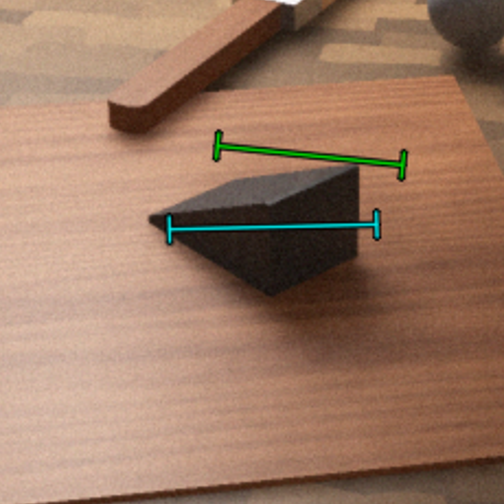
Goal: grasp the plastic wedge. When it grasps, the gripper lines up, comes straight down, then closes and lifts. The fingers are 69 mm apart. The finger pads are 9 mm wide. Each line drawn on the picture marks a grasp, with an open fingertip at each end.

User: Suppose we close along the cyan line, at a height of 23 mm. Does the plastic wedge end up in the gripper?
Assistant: No
